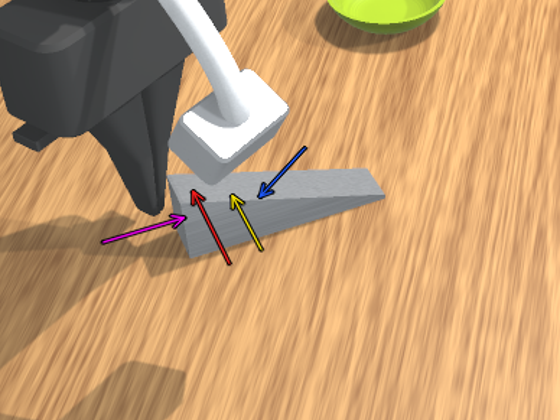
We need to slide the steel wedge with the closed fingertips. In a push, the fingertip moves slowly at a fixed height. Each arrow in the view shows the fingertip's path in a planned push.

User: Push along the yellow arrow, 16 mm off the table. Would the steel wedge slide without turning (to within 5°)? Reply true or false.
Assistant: false
